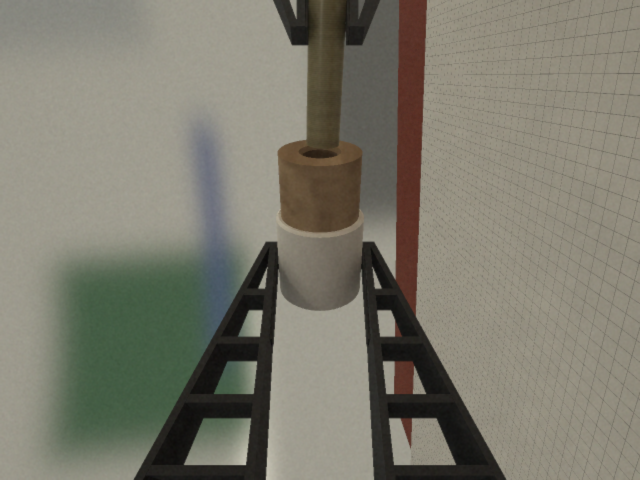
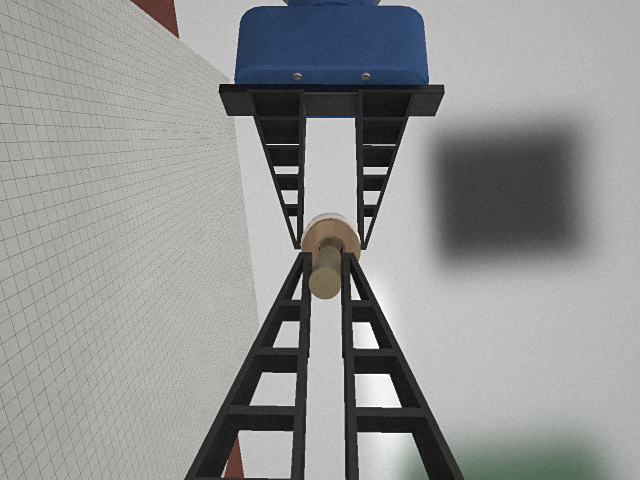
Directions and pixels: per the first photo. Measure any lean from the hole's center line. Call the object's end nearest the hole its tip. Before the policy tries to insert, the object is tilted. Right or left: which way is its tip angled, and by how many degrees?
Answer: Left, 2 degrees
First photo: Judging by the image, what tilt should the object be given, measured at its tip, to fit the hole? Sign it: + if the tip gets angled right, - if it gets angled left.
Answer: 2°
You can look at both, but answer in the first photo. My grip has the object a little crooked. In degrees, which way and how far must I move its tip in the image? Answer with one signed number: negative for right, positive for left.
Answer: -2°
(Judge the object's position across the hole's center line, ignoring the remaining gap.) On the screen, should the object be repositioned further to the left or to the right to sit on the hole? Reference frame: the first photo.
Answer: It should be repositioned further to the left.
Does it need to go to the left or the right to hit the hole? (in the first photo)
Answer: left
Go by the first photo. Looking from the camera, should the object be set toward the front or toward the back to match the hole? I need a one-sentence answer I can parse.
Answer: It should be set toward the front.
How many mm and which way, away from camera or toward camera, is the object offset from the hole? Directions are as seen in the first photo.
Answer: 3 mm away from the camera.
